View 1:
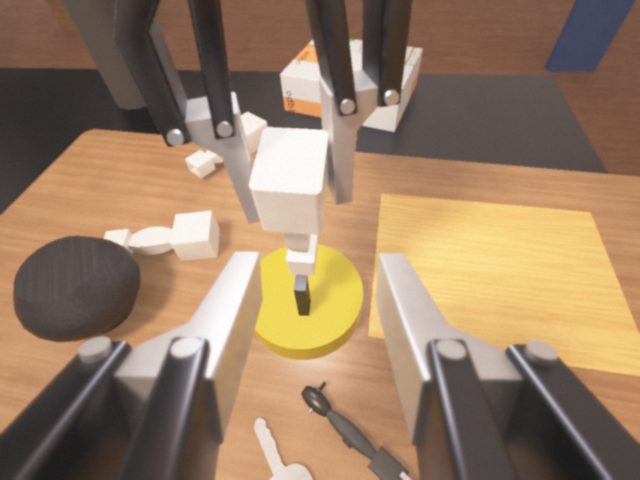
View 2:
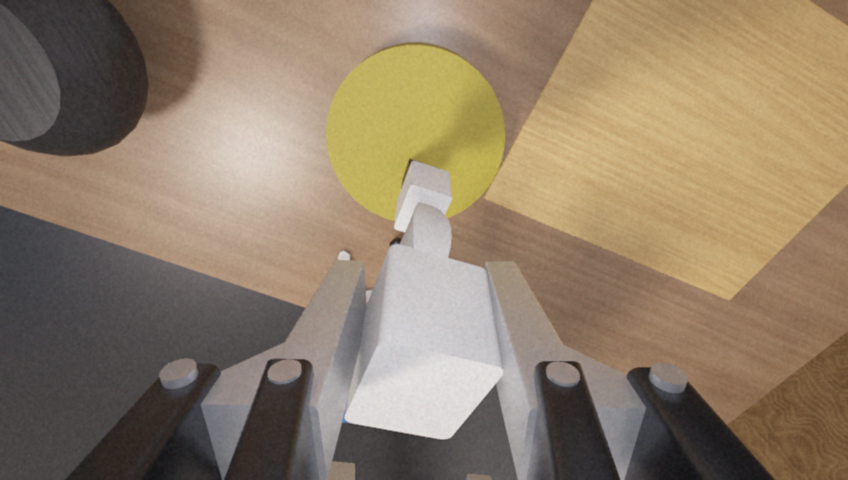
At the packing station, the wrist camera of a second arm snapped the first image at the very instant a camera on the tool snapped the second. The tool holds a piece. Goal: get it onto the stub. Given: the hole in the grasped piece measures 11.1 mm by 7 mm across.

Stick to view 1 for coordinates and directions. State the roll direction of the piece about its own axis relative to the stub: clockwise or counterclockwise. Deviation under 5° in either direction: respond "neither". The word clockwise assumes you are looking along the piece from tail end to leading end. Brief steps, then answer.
Across its leading end, its midline runs from (291, 259) to (316, 261)
Matched to the stub, that would run from (291, 259) to (316, 260)
So it's rolled about 1° clockwise
=> neither
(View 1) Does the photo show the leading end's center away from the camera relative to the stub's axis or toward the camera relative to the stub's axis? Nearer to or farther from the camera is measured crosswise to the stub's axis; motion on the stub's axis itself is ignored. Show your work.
View 1: leading end at (304, 260), stub at (300, 281)
View 2: leading end at (422, 187), stub at (411, 200)
Let g be the gap along the axis, d the offset away from view 1's camera, and s the offset to the right in view 1
s ≈ 3.7 mm
In view 1 it looks 11.5 mm out along the axis: 0.52 g + 0.85 d - 0.02 s = 11.5
In view 2 it looks -4.8 mm out along the axis: 0.4 g - 0.92 d + 0.02 s = -4.8
Solving: g = 7.9 mm, d = 8.8 mm
=> Away
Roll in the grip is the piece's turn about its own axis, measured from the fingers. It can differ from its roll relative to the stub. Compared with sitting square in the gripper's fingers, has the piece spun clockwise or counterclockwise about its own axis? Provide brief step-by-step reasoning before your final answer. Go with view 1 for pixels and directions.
Across its leading end, its midline runs from (291, 259) to (316, 261)
Square in the fingers, that would run from (291, 262) to (316, 257)
So it's rolled about 19° clockwise
=> Clockwise
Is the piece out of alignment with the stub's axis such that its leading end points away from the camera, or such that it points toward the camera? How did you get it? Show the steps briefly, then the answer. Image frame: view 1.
Leading end at (304, 260)
50 mm back along its center line: (297, 208)
If it were straight, that would be at (295, 195)
The difference has a component of 12.3 px toward the camera
At about 1.65 px/mm, that's 12.3 / 1.65 = 7.5 mm
Its tail end leans asin(7.5 / 50) = 9° that way, so its leading end points away from the camera
=> Away
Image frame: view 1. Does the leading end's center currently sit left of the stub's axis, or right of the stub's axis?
Right
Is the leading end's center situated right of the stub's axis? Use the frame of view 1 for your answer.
Yes
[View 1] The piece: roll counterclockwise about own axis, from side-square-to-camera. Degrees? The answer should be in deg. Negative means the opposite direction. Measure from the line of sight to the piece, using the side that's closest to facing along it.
-14
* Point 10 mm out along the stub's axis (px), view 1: (298, 272)
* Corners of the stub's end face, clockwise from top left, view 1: (295, 273), (307, 273), (305, 290), (293, 290)
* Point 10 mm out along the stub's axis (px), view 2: (410, 211)
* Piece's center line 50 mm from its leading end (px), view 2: (420, 286)
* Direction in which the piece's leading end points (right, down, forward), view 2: [0.00, -0.62, 0.78]
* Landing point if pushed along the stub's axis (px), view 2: (422, 179)
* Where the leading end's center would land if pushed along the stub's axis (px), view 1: (305, 267)
